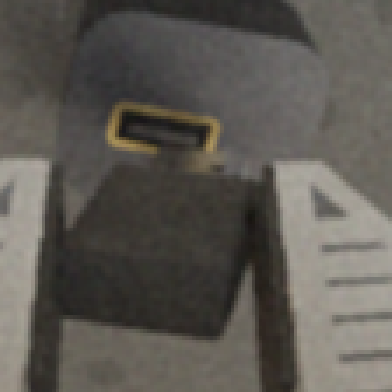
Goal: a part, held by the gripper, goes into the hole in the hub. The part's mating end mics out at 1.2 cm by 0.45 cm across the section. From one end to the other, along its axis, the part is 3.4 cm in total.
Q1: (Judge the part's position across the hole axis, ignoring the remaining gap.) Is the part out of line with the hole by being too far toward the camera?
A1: No
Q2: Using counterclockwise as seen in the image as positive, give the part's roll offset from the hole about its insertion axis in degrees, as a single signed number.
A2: 12
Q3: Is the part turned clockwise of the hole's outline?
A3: No.
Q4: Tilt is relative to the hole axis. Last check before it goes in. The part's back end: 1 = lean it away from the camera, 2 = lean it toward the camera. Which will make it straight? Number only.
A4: 1
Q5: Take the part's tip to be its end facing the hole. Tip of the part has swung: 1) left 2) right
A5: 2
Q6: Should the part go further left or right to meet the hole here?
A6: left
